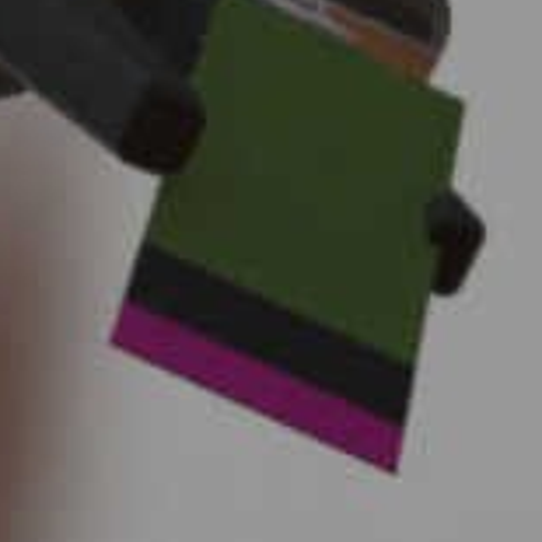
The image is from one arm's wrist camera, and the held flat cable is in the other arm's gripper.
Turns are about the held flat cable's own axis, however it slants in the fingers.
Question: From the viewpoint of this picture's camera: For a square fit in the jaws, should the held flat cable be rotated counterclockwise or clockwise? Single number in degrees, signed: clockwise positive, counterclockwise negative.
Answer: 7.6
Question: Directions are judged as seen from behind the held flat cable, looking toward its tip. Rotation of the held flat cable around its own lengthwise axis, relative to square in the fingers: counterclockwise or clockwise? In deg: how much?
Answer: clockwise, 7.6 degrees
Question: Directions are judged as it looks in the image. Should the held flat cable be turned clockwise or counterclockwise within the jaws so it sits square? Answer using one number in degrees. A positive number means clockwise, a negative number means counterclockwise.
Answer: 7.6
